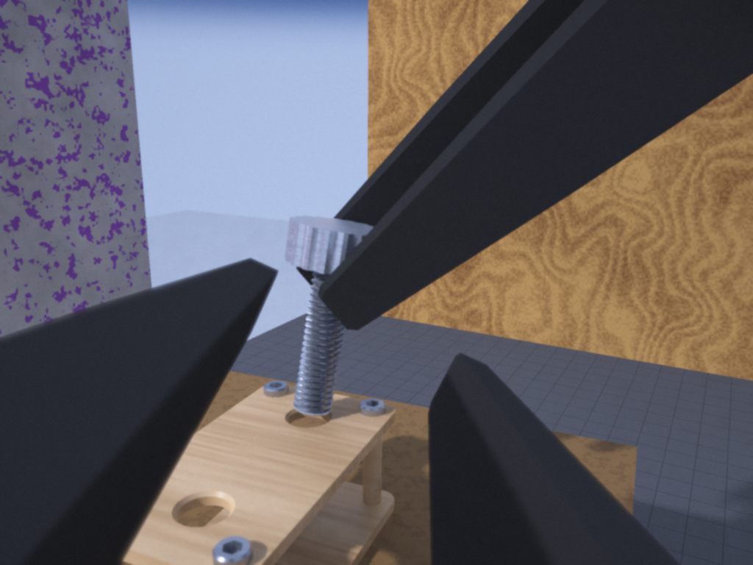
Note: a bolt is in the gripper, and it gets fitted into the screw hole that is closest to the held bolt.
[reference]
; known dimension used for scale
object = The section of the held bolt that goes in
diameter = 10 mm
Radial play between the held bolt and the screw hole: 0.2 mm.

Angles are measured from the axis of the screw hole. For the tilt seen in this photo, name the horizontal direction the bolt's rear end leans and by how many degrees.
Right, 9°
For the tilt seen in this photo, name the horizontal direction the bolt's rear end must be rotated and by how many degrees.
Left, 9°
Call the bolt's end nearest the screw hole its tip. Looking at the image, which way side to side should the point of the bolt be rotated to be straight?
Right
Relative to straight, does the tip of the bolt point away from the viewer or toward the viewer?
toward
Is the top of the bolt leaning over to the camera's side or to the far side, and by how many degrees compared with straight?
To the far side, 2 degrees.
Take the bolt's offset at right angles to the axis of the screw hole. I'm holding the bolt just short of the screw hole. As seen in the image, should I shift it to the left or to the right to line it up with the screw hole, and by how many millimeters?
To the left, 0.9 mm
